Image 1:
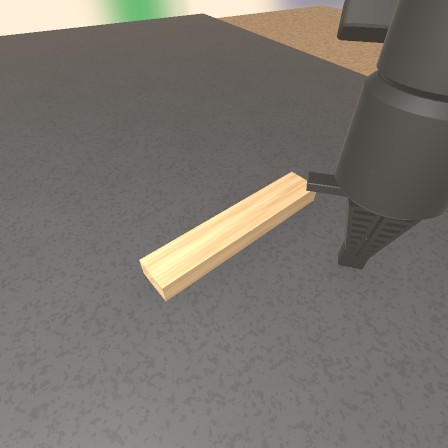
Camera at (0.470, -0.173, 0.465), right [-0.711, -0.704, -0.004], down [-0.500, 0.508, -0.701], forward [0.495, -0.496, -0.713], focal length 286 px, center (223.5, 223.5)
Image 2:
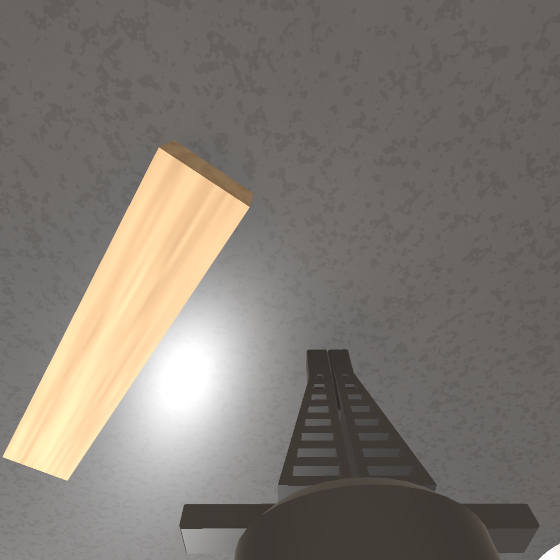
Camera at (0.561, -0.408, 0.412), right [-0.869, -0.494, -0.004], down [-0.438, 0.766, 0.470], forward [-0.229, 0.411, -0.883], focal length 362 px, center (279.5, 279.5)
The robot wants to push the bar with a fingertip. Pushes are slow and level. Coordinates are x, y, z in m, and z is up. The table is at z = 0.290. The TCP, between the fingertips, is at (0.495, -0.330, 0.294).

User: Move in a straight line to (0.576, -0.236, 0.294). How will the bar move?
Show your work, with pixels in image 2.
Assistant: The push goes from (326, 359) to (74, 426).
In image 2, it goes mostly left.
The center of mass is at (110, 343). Projected to the push's height, it's at (114, 337).
The push's line passes below the center of mass.
Pushing left, below the center of mass, turns it clockwise.
Answer: It slides, and turns clockwise by about 10° (seen from above).

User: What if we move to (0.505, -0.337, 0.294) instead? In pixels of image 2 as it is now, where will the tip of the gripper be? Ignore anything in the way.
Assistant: (314, 337)

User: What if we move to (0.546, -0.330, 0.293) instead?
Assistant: (214, 306)

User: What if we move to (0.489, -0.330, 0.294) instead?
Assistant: (339, 365)
